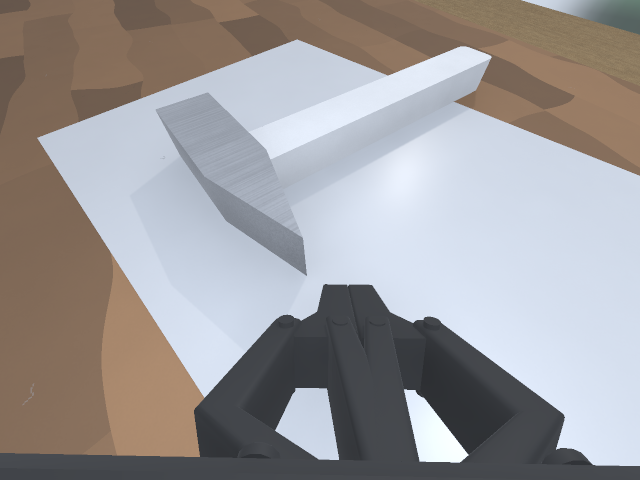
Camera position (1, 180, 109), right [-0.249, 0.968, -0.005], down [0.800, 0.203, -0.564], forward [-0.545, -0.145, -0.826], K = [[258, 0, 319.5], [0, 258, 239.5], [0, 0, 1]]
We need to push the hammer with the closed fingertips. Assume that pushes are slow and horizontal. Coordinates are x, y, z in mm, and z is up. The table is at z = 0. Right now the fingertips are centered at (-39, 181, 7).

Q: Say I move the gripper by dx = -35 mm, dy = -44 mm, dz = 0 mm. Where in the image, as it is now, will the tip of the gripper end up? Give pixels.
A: (275, 218)

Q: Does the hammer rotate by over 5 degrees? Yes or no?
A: Yes

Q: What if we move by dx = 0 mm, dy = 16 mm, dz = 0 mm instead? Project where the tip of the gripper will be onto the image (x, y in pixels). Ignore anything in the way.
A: (387, 312)
